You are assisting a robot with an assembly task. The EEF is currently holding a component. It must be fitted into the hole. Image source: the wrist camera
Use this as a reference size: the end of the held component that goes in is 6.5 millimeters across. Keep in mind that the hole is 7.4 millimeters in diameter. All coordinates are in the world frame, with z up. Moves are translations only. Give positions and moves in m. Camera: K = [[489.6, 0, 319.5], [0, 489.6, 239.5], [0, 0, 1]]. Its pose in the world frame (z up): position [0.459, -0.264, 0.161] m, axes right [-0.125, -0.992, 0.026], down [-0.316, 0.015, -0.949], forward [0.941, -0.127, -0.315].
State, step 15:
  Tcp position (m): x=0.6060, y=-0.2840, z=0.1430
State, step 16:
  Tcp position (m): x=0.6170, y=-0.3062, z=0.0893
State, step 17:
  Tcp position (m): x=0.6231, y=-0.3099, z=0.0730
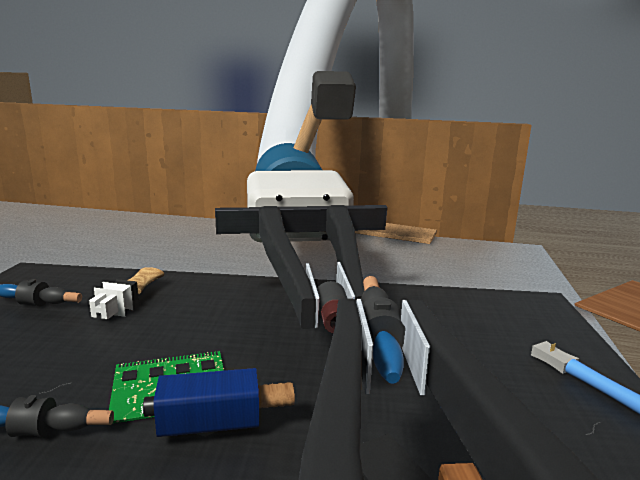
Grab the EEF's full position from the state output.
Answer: x=0.6231, y=-0.3099, z=0.0730

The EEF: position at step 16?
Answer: x=0.6170, y=-0.3062, z=0.0893

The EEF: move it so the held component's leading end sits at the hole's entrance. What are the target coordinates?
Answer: x=0.6280, y=-0.2967, z=0.0507
